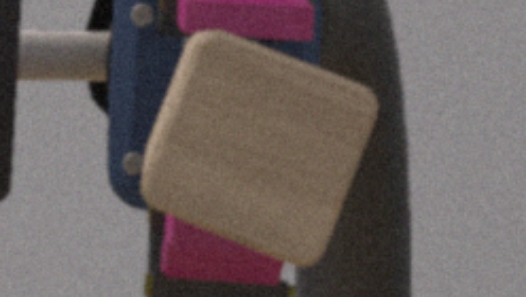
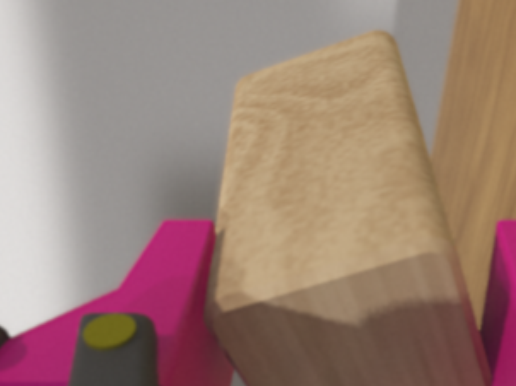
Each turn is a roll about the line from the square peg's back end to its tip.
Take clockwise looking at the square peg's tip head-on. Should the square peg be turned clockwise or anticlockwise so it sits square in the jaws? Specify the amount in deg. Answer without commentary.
Anticlockwise, 17.8°
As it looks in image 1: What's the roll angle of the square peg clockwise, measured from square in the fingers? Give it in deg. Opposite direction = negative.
17.8
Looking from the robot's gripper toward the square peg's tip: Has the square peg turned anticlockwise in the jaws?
Yes
